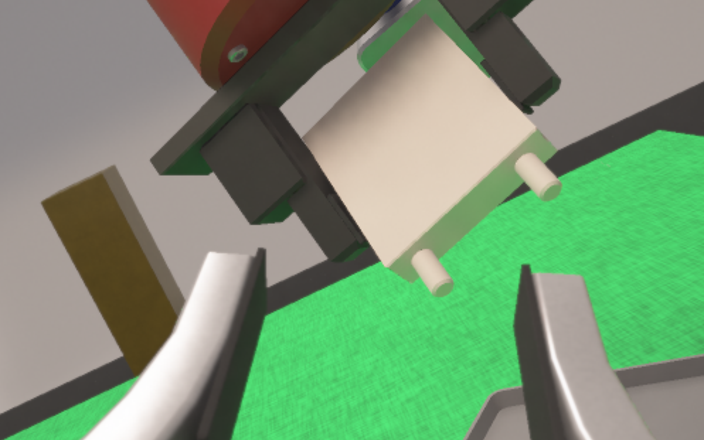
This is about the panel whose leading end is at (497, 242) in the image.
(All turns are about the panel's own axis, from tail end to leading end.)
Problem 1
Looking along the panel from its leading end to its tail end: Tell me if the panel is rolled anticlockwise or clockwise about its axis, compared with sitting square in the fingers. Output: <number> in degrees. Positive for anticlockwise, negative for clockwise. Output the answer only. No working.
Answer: -4
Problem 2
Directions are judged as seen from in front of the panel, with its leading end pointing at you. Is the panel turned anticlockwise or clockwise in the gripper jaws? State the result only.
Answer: clockwise
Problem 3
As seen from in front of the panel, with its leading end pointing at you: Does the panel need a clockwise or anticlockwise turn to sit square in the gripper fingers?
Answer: anticlockwise
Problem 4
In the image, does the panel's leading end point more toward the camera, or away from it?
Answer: toward
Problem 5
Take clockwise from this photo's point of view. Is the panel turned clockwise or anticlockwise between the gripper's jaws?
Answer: clockwise
